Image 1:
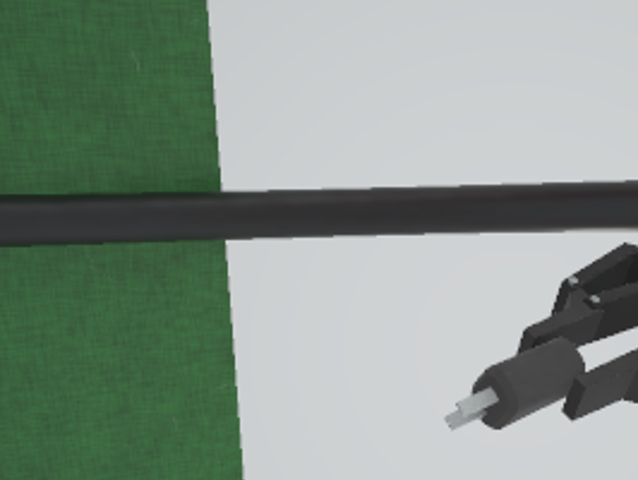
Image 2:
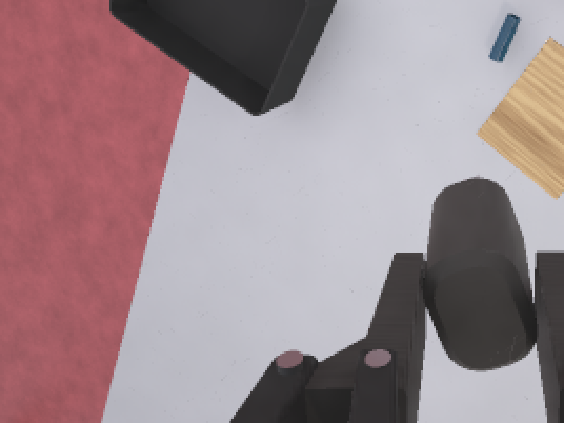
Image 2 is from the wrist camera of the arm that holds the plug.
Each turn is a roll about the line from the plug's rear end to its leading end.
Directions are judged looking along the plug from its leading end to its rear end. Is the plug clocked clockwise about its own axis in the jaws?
yes
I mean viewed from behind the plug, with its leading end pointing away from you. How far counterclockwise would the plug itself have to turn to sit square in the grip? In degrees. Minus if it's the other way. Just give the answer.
-18.8
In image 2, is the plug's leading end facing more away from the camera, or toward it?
away
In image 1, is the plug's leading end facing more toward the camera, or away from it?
toward
